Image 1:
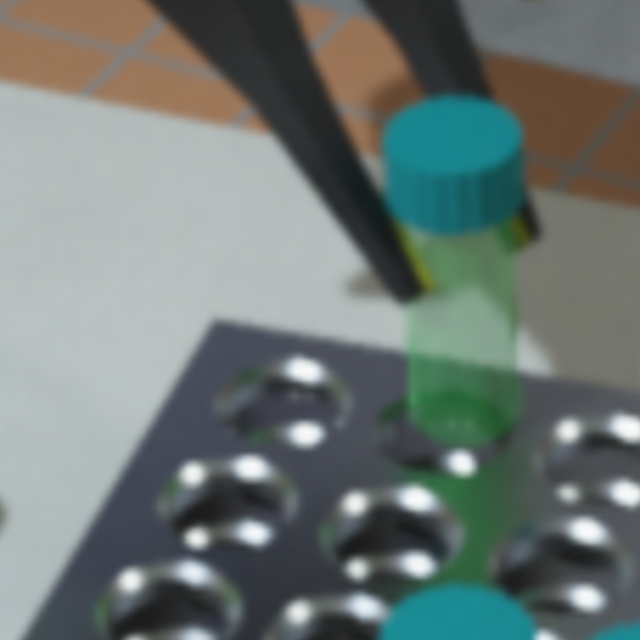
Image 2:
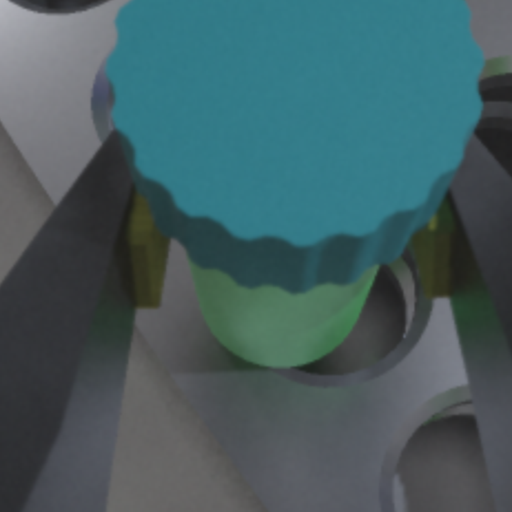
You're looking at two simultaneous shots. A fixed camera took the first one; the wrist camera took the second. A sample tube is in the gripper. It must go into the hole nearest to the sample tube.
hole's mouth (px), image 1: (441, 431)
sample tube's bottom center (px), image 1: (465, 415)
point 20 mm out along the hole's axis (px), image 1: (440, 340)
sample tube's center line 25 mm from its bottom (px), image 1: (460, 304)
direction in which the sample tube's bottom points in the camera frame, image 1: [0.07, 0.86, 0.51]
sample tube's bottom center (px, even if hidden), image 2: (280, 287)
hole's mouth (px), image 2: (330, 284)
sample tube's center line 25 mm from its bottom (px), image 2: (284, 226)
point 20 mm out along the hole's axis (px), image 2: (335, 237)
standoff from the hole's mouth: 0 mm
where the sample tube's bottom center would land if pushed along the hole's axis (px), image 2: (280, 288)
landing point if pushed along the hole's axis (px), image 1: (465, 417)

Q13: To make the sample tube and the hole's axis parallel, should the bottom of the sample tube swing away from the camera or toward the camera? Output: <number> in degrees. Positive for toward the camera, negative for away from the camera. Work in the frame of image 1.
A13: +1

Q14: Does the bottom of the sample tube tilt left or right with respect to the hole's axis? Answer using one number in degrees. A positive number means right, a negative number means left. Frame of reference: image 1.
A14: +2

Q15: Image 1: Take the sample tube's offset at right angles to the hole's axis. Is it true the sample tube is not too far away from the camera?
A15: No

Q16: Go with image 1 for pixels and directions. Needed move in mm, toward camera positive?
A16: 4 mm

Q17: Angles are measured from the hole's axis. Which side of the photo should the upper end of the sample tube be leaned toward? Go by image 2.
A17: The left.

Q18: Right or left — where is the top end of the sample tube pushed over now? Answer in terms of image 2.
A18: It is pushed over to the right.
